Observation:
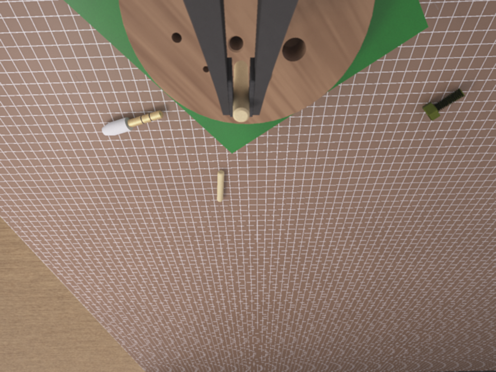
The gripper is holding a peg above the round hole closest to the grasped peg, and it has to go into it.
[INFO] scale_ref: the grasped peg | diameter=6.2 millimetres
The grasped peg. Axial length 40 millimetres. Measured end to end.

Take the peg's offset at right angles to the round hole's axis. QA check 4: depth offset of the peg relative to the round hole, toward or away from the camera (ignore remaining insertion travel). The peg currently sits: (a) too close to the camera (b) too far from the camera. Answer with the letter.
b
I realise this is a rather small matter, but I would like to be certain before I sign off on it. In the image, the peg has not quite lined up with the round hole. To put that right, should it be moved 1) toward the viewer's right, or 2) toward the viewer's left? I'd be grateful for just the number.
2
